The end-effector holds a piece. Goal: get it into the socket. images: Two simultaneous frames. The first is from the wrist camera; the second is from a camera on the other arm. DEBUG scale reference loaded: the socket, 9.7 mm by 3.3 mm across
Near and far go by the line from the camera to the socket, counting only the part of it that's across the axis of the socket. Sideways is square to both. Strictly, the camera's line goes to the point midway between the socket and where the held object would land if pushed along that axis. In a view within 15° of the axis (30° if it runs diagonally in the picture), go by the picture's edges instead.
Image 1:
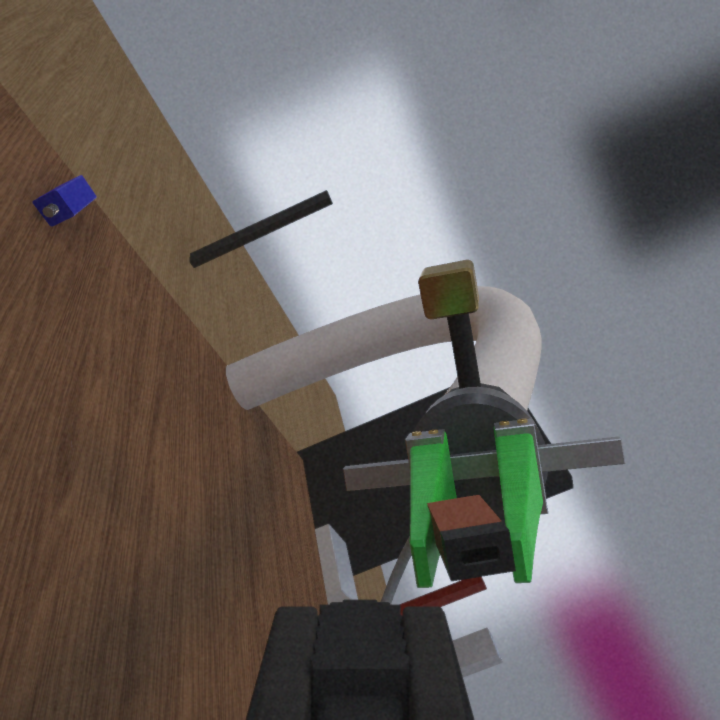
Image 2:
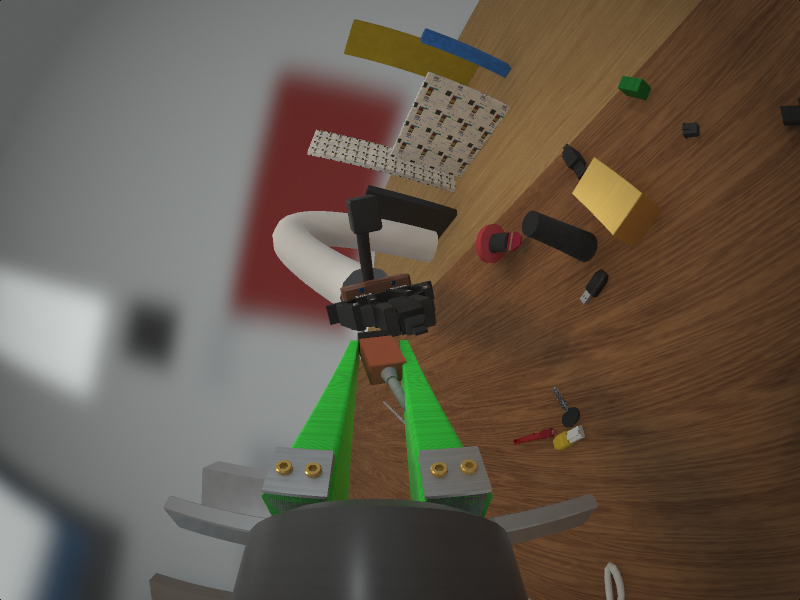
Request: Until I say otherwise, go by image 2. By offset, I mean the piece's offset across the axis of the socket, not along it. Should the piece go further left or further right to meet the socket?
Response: left
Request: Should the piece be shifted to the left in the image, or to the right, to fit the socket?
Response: It should be shifted to the left.
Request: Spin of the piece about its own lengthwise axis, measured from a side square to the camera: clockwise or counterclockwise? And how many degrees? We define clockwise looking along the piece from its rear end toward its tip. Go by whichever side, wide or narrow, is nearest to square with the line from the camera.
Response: Counterclockwise, 27 deg
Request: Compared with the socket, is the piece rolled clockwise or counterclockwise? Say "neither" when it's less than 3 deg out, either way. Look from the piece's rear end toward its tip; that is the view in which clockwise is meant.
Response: Clockwise
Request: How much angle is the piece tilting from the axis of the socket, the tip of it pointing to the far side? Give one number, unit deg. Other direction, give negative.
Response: 0
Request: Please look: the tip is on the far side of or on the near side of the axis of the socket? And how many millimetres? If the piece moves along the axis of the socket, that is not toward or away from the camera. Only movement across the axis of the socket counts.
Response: Far side, 19 mm
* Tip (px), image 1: (359, 604)
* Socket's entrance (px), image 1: (480, 555)
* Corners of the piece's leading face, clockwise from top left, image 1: (343, 599), (376, 599), (376, 608), (343, 608)
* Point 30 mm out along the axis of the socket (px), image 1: (513, 611)
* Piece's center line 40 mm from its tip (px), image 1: (360, 715)
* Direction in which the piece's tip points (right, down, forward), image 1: [0.00, -0.01, 1.00]
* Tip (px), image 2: (421, 332)
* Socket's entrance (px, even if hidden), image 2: (372, 339)
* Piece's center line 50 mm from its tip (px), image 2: (399, 304)
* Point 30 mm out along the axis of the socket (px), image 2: (363, 319)
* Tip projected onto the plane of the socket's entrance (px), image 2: (426, 338)
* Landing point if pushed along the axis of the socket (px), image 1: (359, 588)
